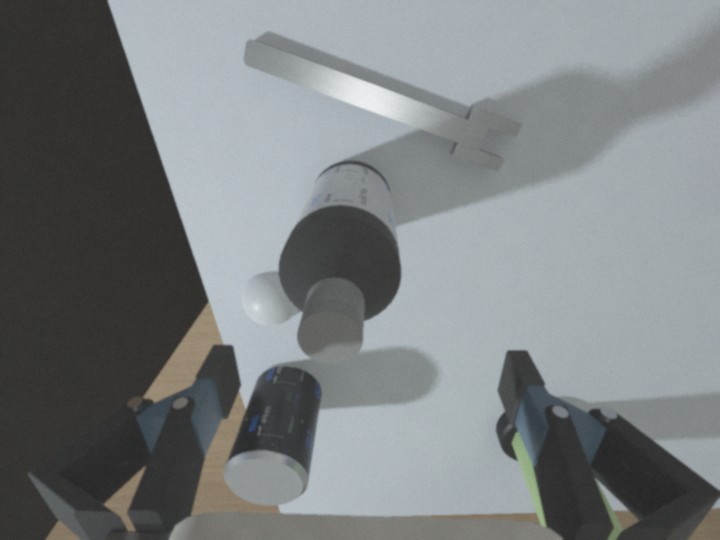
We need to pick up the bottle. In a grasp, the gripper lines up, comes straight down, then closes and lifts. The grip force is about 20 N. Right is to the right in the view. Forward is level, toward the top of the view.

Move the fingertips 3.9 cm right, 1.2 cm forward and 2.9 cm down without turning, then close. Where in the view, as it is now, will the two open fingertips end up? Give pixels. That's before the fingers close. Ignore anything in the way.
[337, 304] and [573, 308]

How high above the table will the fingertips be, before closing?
16.2 cm

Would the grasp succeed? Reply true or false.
false

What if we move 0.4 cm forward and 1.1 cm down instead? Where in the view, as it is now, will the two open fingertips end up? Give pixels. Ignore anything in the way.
[244, 341] and [495, 345]

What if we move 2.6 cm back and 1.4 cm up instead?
[236, 438] and [500, 444]

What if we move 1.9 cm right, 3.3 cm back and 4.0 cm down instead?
[304, 361] and [503, 365]

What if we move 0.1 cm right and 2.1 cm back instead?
[247, 401] and [494, 407]
